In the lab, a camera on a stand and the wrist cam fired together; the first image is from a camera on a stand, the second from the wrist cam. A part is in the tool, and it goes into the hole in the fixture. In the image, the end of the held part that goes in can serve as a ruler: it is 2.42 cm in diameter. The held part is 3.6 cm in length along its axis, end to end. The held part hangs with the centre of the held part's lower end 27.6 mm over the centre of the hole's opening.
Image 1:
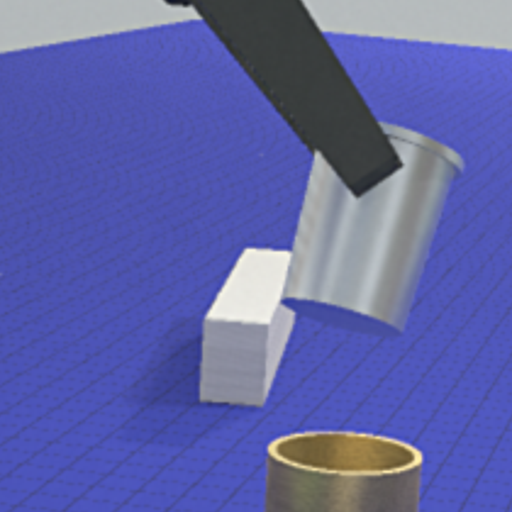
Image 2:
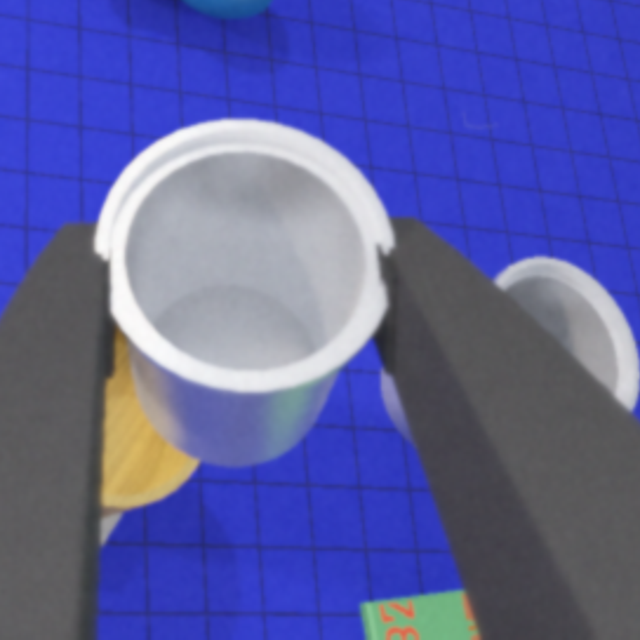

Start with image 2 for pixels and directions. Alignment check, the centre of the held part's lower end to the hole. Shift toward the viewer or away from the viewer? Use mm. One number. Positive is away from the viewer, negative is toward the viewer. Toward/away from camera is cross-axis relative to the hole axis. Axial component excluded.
-2.6
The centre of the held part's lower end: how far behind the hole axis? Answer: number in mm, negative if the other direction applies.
+2.6
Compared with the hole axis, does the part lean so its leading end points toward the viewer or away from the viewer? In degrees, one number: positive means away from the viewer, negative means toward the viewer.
+18
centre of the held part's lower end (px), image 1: (341, 317)
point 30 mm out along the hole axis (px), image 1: (356, 302)
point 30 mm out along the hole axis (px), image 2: (208, 347)
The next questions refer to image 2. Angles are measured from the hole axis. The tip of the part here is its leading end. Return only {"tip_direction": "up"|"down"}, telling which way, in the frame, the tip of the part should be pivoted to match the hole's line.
{"tip_direction": "up"}
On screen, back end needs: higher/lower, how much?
Lower, 17°
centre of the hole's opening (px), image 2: (117, 396)
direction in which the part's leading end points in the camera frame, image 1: [-0.25, 0.95, -0.21]
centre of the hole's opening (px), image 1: (345, 452)
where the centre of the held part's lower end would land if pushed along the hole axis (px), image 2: (143, 412)
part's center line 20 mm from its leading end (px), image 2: (237, 307)
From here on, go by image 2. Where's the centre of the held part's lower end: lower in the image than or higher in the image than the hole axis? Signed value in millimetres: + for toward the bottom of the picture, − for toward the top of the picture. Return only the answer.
+3.6
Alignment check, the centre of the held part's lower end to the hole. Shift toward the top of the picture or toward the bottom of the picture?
up
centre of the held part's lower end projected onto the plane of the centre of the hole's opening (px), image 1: (331, 456)
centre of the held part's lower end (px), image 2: (229, 370)
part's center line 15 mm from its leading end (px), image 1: (361, 244)
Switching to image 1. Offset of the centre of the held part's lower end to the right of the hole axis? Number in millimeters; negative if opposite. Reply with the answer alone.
-2.7
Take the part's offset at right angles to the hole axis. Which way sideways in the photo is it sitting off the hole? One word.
left
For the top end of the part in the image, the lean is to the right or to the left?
right
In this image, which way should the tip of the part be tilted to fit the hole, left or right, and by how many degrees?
Right, 11 degrees
